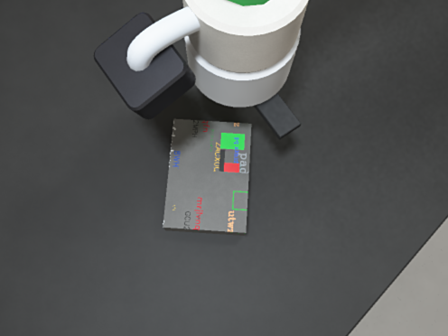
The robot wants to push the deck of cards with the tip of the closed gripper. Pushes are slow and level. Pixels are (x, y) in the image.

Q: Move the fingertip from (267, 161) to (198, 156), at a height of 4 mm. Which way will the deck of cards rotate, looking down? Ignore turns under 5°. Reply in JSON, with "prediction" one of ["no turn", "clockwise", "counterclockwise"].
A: {"prediction": "counterclockwise"}
